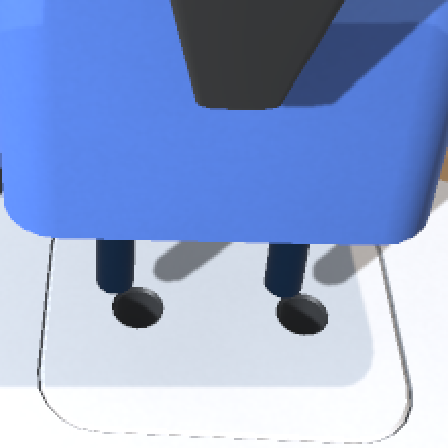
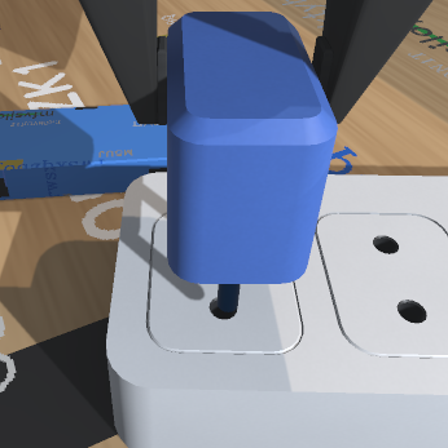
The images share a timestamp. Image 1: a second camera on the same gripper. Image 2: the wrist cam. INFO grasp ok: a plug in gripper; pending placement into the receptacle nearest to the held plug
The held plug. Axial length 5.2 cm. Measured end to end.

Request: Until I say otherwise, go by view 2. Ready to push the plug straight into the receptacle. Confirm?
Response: No. Move the plug 0.5 mm left and 2.7 mm farther from the camera. Then slide it straight in.
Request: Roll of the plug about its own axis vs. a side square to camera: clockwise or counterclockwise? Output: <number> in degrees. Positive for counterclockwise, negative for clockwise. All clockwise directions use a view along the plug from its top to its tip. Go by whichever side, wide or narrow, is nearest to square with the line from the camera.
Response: 8
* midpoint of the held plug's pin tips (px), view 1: (198, 284)
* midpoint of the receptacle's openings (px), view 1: (219, 310)
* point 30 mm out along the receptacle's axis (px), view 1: (241, 115)
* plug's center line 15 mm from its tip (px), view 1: (207, 189)
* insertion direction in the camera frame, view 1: [0.00, 0.81, 0.59]
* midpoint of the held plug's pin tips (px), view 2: (223, 268)
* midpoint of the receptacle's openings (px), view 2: (220, 272)
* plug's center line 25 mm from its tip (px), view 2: (231, 182)
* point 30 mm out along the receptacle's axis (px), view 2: (229, 172)
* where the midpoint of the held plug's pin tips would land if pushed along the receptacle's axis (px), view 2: (222, 282)
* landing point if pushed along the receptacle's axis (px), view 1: (196, 310)
